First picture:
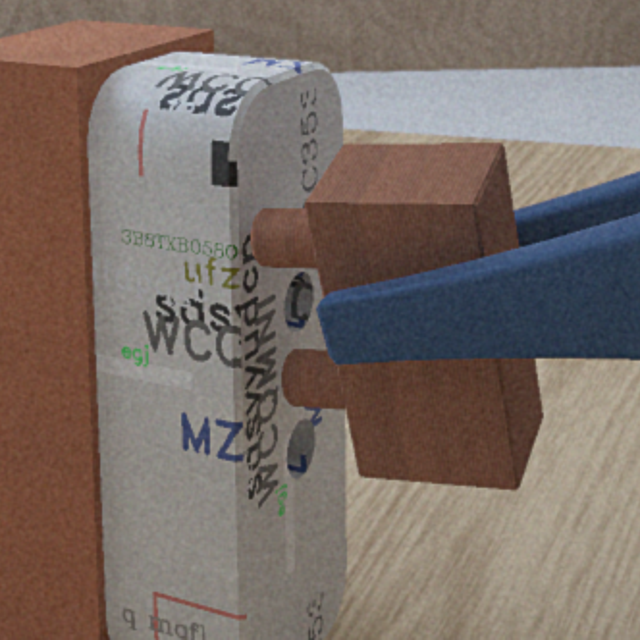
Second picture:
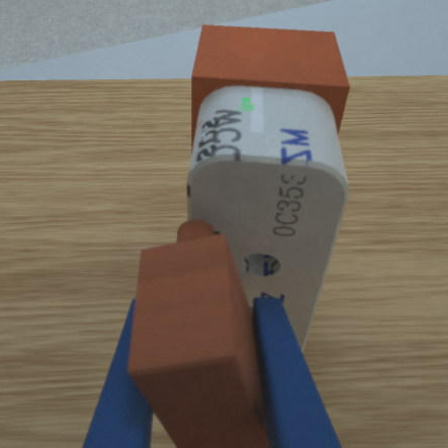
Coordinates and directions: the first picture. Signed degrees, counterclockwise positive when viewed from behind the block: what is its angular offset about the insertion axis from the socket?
+15

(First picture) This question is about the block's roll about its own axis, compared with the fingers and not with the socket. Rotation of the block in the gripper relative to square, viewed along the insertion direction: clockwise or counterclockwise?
Counterclockwise

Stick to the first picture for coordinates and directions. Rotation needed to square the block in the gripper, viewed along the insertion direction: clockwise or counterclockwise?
Clockwise

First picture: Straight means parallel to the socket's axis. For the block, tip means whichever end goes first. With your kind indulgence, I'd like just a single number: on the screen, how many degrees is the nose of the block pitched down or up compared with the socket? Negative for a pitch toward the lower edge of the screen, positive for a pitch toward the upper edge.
-7°

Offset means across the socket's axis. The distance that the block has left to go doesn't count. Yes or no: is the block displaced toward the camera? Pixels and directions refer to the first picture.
Yes

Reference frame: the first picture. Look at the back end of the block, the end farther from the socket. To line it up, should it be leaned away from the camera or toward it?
Toward it

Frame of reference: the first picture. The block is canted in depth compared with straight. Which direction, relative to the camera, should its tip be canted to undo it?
Away from the camera

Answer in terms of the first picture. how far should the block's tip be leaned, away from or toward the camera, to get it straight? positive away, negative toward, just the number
+5°

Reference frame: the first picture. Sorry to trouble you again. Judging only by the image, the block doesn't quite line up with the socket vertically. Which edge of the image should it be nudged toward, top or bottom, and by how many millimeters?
Bottom, 8.1 mm
